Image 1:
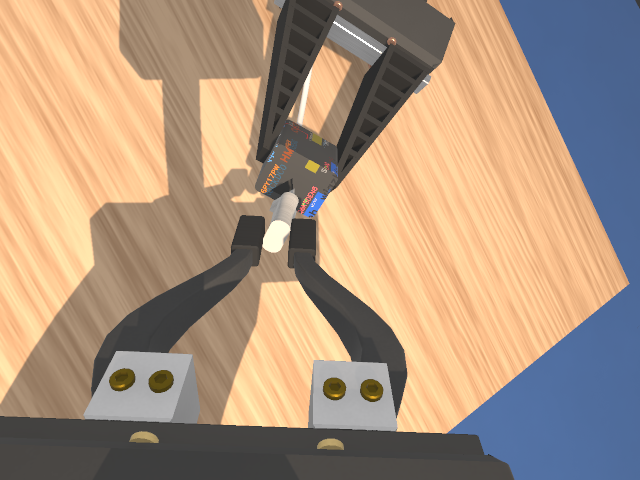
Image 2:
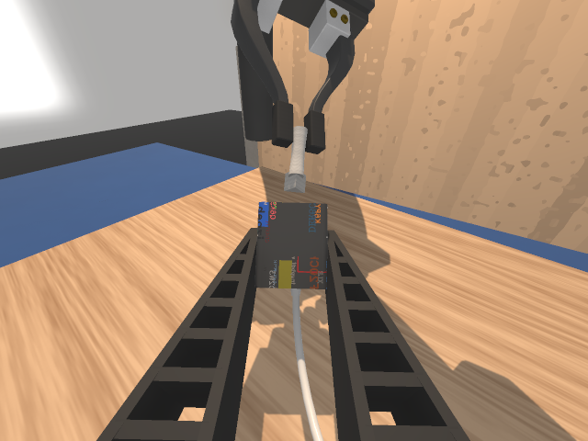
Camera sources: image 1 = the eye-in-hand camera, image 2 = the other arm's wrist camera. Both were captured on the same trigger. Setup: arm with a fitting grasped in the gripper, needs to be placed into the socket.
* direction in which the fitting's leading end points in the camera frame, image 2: [-0.09, 0.99, -0.13]
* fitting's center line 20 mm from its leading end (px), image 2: (297, 154)
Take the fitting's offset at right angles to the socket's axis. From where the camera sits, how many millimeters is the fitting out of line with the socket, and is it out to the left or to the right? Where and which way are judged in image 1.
2.1 mm, to the right
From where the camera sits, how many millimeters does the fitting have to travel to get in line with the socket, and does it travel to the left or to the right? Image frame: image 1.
2.1 mm, to the left
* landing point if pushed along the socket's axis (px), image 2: (294, 209)
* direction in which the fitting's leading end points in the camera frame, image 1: [0.08, -0.50, 0.86]
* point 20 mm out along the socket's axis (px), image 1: (280, 210)
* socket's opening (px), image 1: (285, 190)
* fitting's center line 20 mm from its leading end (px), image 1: (280, 221)
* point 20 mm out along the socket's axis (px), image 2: (298, 173)
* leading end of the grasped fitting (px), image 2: (294, 190)
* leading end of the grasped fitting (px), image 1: (288, 200)
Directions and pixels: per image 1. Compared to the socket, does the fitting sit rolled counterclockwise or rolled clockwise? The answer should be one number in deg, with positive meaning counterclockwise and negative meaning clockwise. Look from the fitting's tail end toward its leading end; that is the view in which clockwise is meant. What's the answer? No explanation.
3.0
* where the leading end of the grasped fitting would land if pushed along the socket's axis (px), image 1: (290, 190)
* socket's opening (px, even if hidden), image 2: (297, 210)
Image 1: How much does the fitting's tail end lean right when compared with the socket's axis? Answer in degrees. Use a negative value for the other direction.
-3.2
